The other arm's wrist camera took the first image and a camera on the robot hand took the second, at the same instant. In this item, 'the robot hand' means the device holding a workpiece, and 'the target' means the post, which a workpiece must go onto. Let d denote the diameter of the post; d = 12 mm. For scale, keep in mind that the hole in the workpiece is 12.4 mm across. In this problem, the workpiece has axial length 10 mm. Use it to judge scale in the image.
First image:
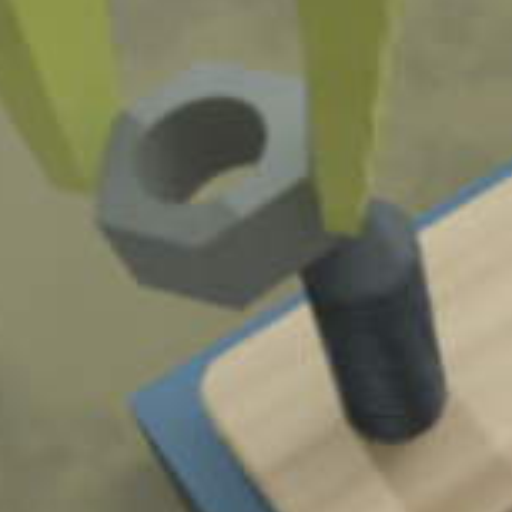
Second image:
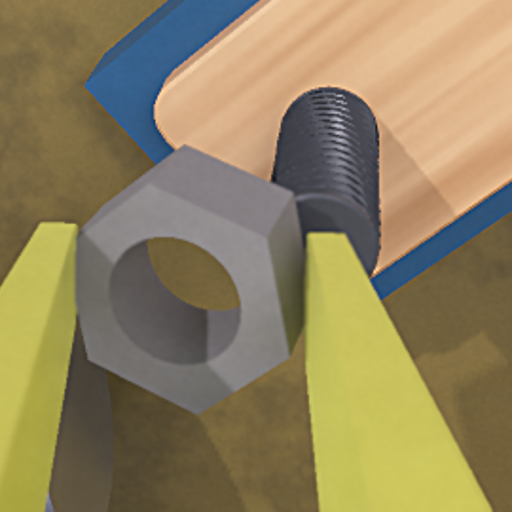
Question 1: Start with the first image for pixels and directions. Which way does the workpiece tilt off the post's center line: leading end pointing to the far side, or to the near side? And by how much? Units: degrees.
near side, 5.4 deg
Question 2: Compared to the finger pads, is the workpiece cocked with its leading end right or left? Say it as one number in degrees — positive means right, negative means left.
16.9
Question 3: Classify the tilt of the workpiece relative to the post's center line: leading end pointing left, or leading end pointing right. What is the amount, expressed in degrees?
right, 8.1 deg
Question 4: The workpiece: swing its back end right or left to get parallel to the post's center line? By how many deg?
right, 8.1 deg
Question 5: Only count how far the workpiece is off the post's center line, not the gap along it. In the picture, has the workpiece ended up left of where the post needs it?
Yes
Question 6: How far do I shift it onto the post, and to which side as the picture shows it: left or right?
9.5 mm to the right
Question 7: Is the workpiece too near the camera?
No
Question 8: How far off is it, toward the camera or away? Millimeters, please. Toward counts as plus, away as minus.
-4.5 mm
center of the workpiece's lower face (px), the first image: (240, 217)
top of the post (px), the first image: (356, 244)
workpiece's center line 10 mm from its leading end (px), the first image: (201, 150)
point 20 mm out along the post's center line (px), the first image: (323, 112)
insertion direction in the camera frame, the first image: [0.01, 0.54, 0.84]
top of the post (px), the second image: (319, 249)
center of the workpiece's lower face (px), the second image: (207, 251)
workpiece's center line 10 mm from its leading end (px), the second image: (174, 300)
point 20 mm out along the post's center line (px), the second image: (308, 366)
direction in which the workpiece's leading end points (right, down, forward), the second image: [0.32, -0.24, 0.92]
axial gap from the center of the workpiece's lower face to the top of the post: 2.8 mm
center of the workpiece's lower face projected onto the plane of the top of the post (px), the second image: (211, 237)
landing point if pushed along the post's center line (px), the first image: (246, 234)
